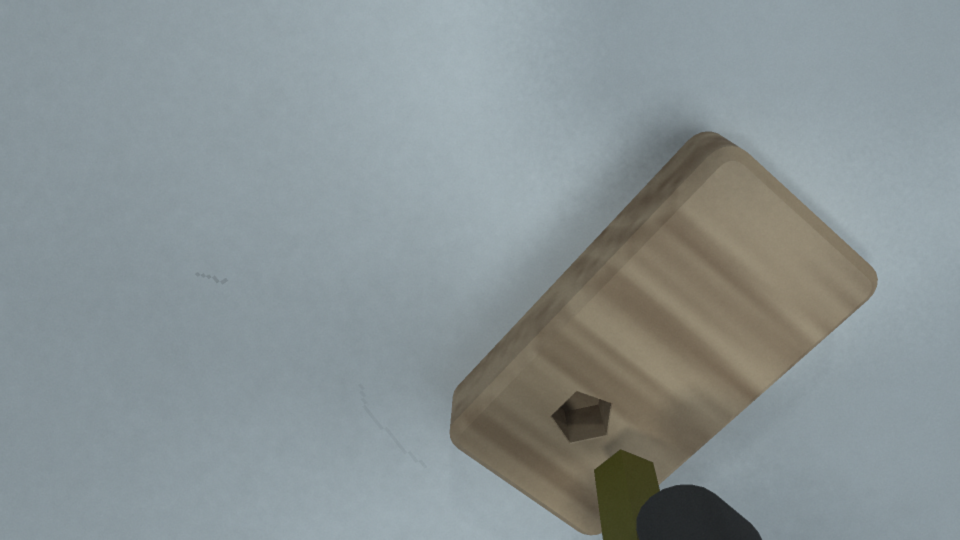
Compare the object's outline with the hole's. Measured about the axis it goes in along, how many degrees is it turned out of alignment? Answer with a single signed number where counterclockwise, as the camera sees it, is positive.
-3 degrees

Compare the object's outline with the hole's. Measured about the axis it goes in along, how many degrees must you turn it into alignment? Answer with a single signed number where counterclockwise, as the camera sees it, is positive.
+3 degrees

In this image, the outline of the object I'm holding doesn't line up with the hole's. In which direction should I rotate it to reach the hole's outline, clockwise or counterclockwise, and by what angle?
Counterclockwise, 3°.

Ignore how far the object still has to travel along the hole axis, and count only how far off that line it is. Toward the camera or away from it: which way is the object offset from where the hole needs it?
Away

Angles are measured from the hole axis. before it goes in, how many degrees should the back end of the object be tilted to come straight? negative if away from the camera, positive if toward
+2°

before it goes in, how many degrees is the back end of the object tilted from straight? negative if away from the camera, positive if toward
-2°

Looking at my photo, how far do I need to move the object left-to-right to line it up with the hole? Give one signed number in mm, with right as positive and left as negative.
-4.4 mm

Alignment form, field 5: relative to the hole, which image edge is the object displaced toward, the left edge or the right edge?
Right edge

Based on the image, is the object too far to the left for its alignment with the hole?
No

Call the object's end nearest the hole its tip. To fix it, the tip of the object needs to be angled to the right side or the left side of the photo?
It needs to be angled to the left side.

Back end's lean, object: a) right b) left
b

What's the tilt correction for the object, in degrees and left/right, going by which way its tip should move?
3° left
